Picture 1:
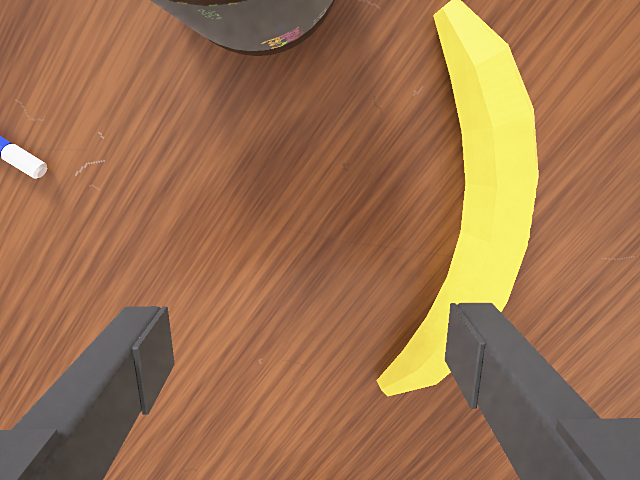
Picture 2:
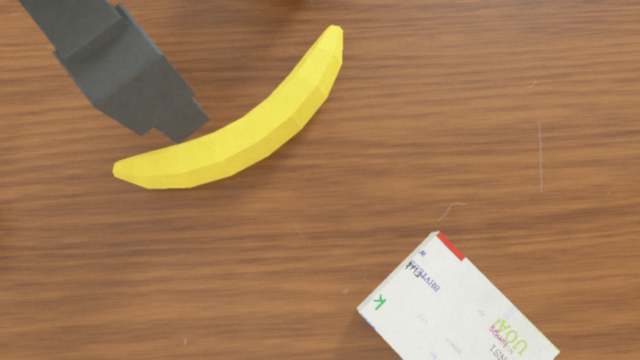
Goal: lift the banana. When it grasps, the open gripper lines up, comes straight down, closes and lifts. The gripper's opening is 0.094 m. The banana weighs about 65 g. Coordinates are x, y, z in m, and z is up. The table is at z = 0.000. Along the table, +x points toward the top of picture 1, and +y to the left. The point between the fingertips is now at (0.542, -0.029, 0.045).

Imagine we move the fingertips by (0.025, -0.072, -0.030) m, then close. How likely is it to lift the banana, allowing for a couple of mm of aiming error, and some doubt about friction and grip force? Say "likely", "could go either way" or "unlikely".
could go either way

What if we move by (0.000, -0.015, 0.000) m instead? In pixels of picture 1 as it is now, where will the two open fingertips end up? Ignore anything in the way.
(217, 335) and (491, 331)

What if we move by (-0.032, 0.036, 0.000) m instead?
(78, 415) and (339, 410)

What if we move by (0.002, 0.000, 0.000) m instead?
(171, 331) and (447, 327)

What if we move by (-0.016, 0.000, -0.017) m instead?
(189, 348) and (429, 345)
